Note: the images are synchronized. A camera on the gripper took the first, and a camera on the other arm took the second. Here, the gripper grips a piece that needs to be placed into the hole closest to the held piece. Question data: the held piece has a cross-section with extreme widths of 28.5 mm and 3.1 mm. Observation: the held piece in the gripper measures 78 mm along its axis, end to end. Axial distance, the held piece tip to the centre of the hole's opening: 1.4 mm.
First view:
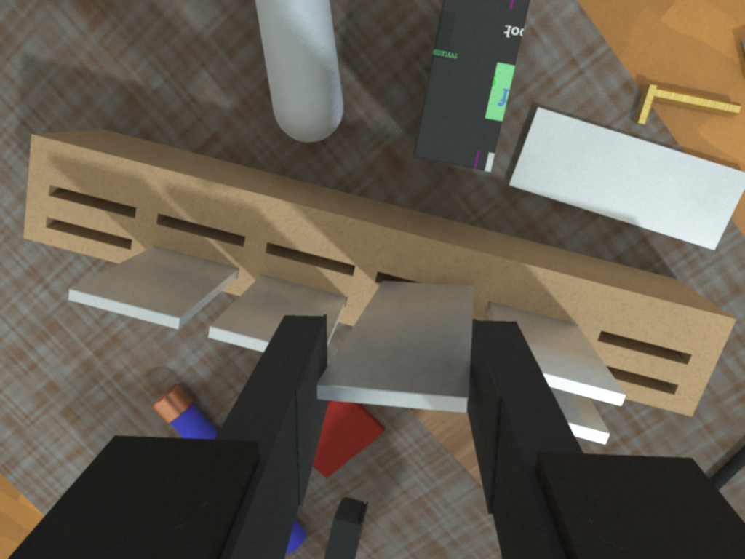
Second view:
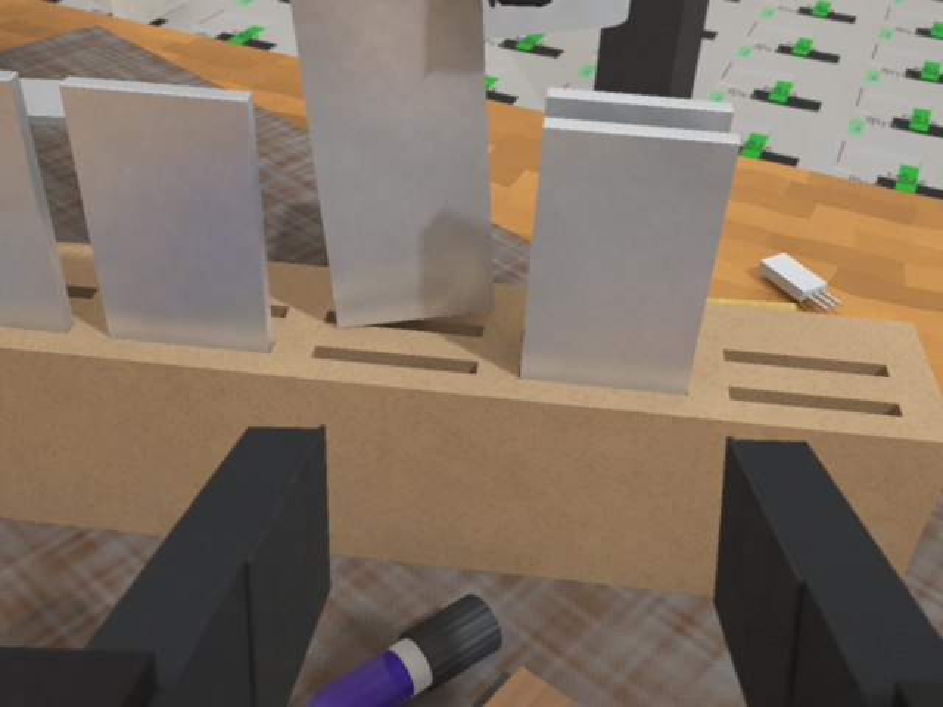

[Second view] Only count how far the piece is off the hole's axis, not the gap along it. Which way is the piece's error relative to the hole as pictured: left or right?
Right

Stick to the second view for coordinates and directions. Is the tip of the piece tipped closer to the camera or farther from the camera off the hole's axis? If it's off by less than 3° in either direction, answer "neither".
neither

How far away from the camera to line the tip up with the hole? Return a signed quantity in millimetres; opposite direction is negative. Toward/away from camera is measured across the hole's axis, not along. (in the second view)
-1

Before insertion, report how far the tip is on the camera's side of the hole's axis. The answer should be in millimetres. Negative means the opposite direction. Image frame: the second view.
-1

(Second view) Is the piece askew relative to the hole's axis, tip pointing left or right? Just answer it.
Right

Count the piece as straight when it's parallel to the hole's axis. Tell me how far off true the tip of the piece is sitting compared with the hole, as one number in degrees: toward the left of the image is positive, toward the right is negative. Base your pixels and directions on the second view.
-5°

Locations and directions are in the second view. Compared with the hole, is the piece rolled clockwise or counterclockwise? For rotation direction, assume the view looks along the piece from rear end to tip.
Counterclockwise

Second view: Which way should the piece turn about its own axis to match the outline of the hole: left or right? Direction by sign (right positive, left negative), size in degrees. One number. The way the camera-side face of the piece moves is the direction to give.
-13
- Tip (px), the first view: [427, 288]
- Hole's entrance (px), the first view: [420, 288]
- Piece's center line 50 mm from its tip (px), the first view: [408, 344]
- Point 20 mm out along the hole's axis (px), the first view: [419, 309]
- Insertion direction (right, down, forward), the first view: [0.09, -0.27, 0.96]
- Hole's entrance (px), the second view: [404, 323]
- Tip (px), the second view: [416, 315]
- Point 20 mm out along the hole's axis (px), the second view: [405, 229]
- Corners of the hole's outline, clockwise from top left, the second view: [327, 310], [484, 325], [482, 337], [323, 321]
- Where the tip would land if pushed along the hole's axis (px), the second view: [416, 321]
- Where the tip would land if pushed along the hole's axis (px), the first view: [427, 286]

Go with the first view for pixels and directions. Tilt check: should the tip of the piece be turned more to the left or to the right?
left

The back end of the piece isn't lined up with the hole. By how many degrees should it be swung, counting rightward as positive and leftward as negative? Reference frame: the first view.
+5°
